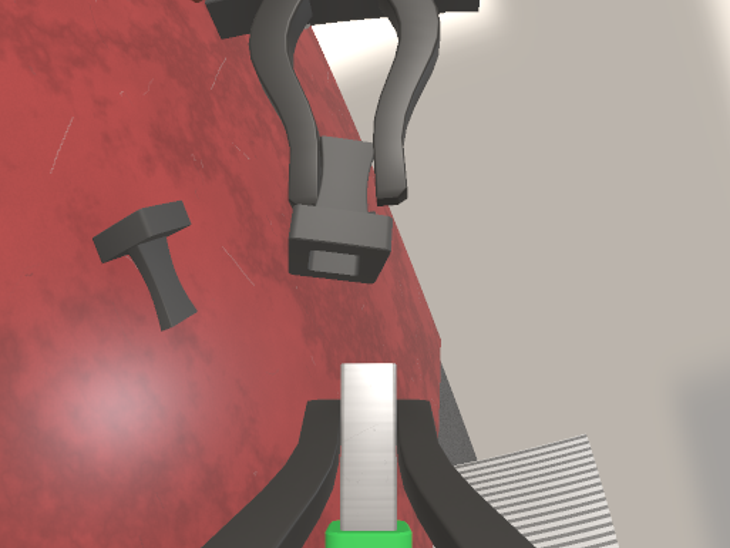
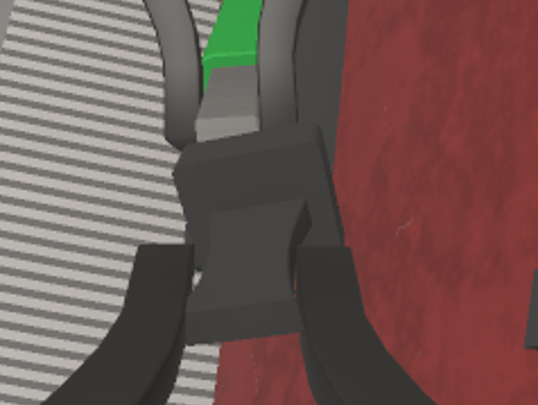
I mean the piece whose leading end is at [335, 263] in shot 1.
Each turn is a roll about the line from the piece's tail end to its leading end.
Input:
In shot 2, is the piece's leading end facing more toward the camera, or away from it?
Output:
Away
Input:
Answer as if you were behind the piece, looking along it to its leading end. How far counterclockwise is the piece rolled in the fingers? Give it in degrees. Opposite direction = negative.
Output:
14.6
